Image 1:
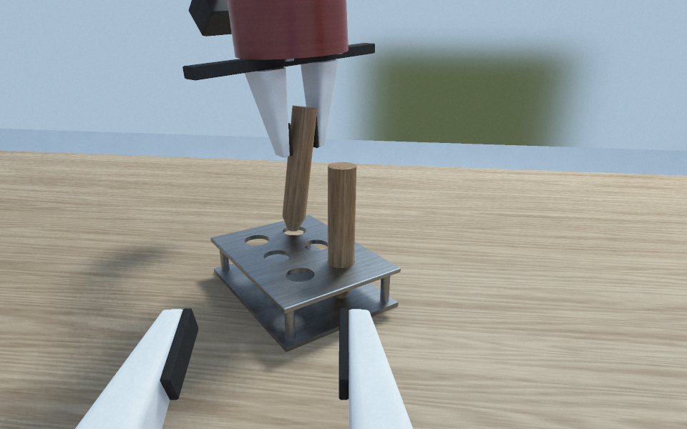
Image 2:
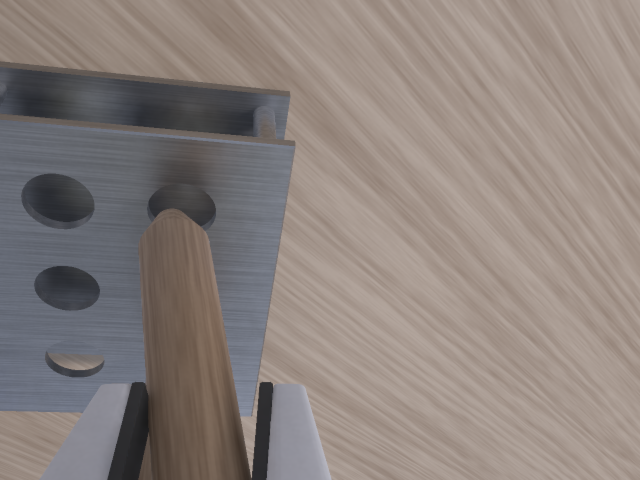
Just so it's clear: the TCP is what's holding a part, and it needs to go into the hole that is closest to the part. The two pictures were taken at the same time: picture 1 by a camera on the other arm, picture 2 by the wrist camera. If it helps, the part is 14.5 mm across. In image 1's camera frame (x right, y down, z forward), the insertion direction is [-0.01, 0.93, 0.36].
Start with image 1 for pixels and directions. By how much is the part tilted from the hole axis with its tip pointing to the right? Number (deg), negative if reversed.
-7.0
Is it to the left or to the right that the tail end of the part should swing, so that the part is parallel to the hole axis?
Left
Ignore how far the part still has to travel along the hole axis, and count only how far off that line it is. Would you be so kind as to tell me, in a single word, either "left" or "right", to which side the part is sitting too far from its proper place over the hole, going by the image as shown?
left
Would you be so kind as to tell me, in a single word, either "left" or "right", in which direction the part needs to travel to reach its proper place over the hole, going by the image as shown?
right
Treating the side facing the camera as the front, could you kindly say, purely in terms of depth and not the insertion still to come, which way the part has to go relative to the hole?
Toward the back
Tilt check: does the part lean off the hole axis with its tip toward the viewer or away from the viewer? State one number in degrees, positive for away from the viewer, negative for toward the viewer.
-5.0
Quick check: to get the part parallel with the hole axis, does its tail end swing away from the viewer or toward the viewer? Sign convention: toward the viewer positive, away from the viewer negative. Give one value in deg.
5.0
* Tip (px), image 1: (292, 229)
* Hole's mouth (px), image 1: (294, 230)
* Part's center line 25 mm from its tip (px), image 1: (296, 191)
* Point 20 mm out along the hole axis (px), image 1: (293, 200)
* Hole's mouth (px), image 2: (181, 211)
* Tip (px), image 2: (171, 220)
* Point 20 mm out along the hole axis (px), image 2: (174, 274)
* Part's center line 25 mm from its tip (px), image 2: (180, 301)
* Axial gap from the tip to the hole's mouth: 0.002 m
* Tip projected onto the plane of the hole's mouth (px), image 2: (171, 215)
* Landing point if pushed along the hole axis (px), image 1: (292, 232)
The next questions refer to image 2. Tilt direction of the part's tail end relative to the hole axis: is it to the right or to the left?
Right
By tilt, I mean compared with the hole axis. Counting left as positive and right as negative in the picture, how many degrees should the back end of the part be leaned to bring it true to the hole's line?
8.5°
